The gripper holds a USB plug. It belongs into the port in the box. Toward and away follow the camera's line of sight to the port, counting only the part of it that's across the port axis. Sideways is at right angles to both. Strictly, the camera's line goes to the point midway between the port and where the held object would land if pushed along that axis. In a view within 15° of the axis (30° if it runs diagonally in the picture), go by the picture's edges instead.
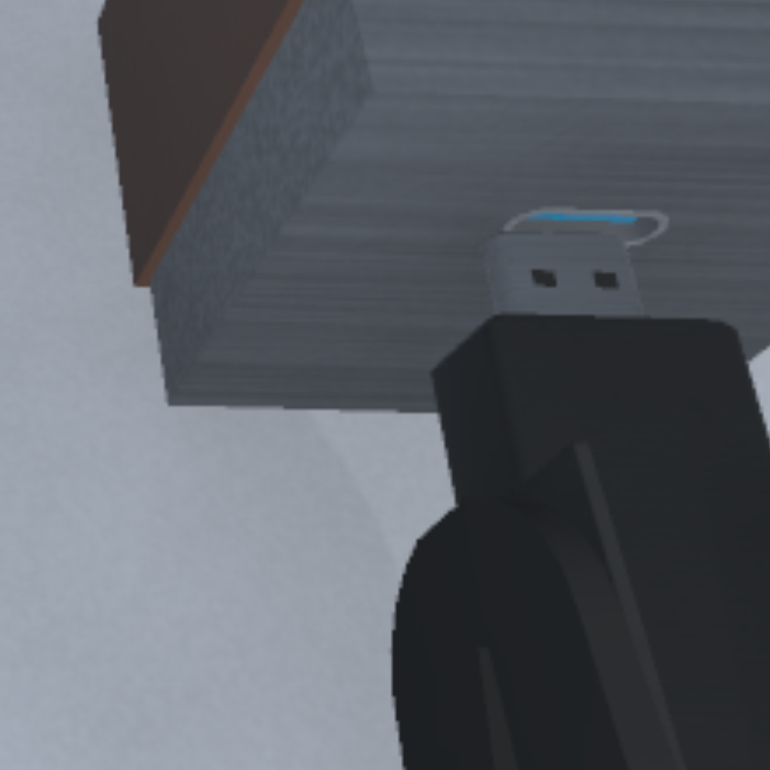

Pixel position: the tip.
(551, 240)

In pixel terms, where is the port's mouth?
(584, 227)

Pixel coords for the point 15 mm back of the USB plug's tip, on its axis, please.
(607, 471)

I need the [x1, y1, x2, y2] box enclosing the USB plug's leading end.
[480, 228, 622, 252]

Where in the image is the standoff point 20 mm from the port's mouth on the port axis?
(678, 533)

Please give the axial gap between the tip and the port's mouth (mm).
1

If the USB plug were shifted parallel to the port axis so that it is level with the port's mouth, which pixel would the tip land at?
(549, 233)

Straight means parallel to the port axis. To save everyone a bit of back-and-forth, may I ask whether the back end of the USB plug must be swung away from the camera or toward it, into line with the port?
Toward

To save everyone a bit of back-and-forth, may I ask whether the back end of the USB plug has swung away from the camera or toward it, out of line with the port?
Away

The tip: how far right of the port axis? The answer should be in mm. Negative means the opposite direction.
-2

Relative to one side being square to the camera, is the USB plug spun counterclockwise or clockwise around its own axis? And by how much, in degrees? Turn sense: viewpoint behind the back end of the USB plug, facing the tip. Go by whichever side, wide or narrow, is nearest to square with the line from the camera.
34° clockwise

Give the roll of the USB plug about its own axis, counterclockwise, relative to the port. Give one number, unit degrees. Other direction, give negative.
0
